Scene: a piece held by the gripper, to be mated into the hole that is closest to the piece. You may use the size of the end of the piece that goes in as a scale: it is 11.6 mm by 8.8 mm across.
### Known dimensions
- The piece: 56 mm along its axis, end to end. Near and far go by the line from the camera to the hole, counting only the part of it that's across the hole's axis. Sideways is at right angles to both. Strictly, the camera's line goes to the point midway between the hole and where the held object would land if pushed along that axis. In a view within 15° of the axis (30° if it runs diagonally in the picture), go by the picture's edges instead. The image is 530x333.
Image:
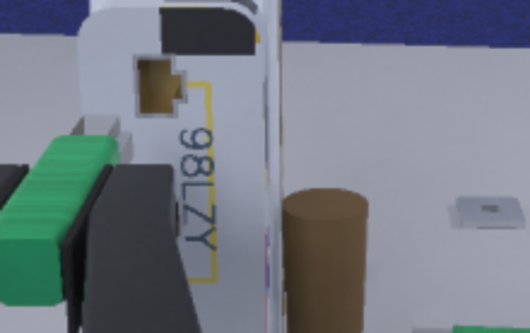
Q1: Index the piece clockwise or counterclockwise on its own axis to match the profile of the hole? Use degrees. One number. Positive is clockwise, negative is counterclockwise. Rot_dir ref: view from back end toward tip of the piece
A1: 0
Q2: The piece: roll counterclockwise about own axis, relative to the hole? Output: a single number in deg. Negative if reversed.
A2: 0
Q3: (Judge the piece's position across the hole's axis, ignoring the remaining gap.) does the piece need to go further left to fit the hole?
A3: no
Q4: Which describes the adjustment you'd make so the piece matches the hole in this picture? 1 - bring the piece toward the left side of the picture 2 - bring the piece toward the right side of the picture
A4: 2
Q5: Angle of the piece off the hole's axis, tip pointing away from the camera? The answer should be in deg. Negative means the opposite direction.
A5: 0
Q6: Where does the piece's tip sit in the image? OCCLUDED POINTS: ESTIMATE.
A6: (103, 143)
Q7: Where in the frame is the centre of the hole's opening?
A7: (155, 86)
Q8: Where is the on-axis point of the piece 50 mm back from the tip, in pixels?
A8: (37, 256)
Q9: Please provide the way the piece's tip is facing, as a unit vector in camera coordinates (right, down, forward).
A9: [0.00, -0.30, 0.96]
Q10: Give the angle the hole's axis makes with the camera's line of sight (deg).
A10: 18 degrees
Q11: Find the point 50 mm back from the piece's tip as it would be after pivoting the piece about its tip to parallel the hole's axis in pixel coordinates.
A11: (37, 256)
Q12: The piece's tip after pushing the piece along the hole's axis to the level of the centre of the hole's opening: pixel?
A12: (138, 84)
